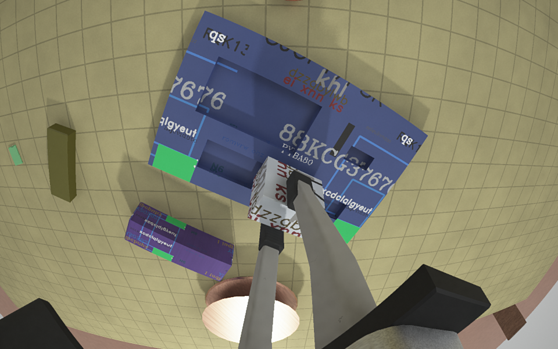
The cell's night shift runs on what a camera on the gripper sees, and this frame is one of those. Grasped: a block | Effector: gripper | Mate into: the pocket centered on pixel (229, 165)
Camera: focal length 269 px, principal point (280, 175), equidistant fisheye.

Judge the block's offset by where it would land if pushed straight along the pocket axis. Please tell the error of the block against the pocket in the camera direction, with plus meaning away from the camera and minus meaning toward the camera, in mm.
+5.3 mm

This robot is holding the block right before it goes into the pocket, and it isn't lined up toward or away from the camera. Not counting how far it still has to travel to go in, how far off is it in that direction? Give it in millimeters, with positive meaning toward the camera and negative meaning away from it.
-5.3 mm

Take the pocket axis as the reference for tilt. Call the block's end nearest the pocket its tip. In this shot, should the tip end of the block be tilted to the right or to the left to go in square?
It should be tilted to the left.

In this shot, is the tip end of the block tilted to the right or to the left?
It's tilted to the right.

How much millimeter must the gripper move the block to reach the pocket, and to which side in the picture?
38.9 mm to the left

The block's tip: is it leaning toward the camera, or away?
toward

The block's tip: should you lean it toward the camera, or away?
away

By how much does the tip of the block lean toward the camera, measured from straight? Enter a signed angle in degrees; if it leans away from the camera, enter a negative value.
11.4°
